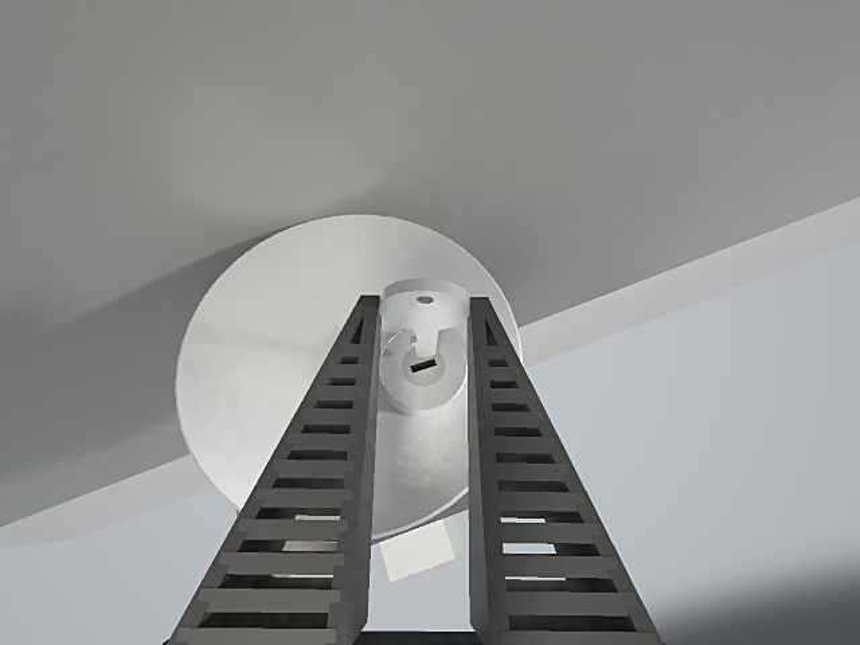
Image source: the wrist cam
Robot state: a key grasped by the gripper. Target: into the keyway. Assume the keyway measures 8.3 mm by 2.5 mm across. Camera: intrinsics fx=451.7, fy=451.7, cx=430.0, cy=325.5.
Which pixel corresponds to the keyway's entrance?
(423, 365)
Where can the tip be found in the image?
(422, 354)
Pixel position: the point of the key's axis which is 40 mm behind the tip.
(425, 294)
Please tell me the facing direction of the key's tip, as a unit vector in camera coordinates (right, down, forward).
[-0.03, 0.40, 0.91]
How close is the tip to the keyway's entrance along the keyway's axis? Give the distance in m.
0.0052 m
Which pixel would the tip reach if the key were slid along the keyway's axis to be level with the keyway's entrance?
(422, 359)
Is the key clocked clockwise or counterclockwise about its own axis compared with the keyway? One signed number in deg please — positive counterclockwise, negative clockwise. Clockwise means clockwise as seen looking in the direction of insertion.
-20
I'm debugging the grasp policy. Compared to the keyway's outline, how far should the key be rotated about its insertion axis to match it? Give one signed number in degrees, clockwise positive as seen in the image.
-20°
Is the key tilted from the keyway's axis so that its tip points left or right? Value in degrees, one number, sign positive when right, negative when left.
0
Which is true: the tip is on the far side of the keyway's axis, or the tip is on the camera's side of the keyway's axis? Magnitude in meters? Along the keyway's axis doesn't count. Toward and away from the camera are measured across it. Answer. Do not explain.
Far side, 0.0021 m
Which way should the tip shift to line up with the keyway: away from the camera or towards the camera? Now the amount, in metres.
Towards, 0.0021 m
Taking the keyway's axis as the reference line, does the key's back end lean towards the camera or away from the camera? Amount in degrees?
0 deg
